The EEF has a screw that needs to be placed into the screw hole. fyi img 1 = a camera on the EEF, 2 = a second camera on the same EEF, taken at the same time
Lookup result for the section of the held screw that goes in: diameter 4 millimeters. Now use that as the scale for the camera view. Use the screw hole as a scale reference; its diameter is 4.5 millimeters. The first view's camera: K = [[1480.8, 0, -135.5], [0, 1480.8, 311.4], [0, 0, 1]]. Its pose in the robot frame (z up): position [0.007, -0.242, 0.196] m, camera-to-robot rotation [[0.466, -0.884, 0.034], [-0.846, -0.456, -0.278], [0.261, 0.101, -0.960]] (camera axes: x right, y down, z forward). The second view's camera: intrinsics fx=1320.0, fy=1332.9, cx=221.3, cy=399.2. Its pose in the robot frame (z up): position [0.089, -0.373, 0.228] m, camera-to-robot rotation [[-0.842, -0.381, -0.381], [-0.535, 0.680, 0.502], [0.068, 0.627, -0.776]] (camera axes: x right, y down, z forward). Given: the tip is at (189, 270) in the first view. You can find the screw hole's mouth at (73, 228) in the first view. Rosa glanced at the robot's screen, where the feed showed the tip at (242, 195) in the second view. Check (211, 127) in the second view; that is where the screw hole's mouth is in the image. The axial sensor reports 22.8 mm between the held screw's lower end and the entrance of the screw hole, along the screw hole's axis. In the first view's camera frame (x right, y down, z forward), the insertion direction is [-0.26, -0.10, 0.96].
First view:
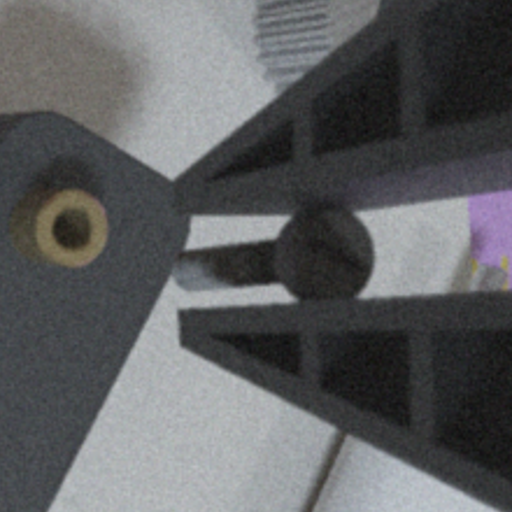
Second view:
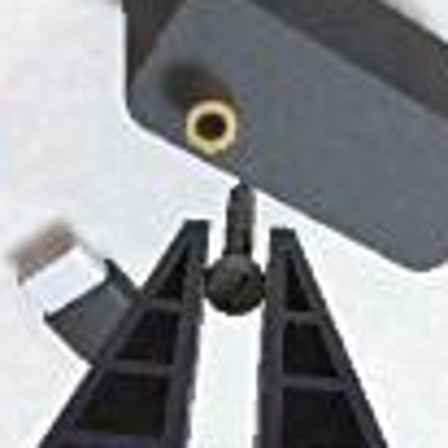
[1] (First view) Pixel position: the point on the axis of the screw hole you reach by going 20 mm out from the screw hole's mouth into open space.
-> (158, 239)
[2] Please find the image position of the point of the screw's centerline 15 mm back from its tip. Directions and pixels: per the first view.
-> (276, 261)
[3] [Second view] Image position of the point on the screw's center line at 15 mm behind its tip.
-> (237, 254)
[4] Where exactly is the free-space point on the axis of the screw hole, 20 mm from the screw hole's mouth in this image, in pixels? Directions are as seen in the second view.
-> (220, 195)
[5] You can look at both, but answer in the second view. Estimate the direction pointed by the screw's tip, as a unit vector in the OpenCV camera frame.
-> [0.06, -0.62, 0.79]
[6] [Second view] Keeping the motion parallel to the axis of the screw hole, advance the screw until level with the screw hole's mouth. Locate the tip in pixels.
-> (230, 116)
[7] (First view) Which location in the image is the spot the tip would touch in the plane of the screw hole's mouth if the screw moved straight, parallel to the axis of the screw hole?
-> (88, 254)
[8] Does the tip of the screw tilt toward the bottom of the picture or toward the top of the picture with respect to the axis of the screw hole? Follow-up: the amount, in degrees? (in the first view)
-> 7° down
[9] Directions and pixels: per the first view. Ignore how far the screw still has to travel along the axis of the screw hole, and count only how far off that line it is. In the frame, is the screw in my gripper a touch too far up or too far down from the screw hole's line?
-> down
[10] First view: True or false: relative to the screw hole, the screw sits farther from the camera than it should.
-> True
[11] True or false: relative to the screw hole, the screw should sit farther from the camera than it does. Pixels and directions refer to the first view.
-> False
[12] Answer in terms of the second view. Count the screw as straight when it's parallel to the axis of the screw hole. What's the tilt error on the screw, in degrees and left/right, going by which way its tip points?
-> 7° right
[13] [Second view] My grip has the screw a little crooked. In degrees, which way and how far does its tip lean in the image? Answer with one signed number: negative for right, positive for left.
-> -7°
